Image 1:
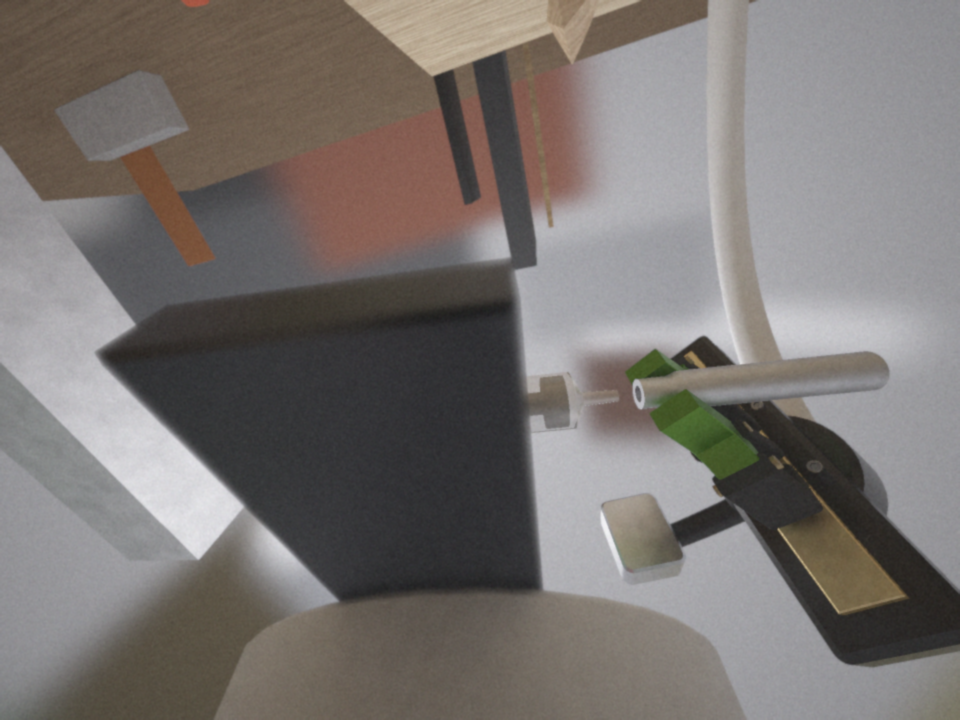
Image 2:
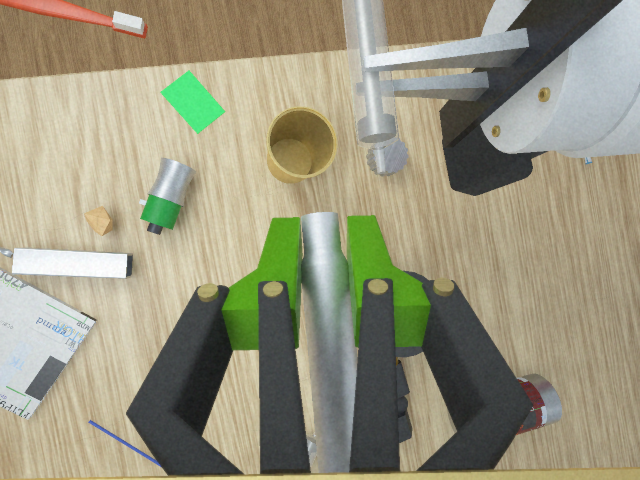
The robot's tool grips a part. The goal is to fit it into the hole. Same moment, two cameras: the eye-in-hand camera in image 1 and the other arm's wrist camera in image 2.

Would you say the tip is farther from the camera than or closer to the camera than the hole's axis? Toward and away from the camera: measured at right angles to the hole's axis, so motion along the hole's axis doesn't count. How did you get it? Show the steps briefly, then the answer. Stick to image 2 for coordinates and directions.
Image 2: tip at (381, 172), hole at (319, 215)
Image 1: tip at (617, 395), hole at (638, 394)
Let g be the gap along the axis, d the offset away from image 2's camera, and s the offset to the right in image 2
s ≈ 22.2 mm
In image 2 it looks 13.9 mm out along the axis: 0.99 g - 0.16 d + 0.02 s = 13.9
In image 1 it looks -0.2 mm across the axis (down is positive): -0.59 d + 0.81 s = -0.2
Solving: g = 18.6 mm, d = 30.8 mm
=> Farther

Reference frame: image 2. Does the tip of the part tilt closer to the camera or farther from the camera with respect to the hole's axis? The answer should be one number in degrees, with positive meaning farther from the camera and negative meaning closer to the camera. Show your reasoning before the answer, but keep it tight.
Tip at (381, 172)
50 mm back along its center line: (367, 48)
If it were straight, that would be at (367, 48)
The difference has a component of 0.0 px closer to the camera
At about 1.45 px/mm, that's 0.0 / 1.45 = 0.0 mm
Its tail end leans asin(0.0 / 50) = 0° that way
=> 0
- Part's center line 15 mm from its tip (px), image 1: (562, 401)
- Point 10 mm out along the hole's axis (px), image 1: (611, 396)
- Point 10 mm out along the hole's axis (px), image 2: (316, 183)
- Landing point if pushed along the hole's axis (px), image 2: (387, 221)
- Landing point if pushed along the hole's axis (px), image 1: (687, 388)

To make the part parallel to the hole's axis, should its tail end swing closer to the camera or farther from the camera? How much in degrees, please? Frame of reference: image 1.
0 deg
